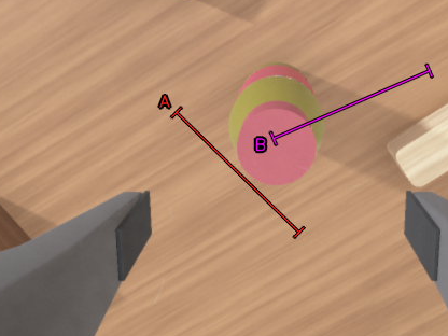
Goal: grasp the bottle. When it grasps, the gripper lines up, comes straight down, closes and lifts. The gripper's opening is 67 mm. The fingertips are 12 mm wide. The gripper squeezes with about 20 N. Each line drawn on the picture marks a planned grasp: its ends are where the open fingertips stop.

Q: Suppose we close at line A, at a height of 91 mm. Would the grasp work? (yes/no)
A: no
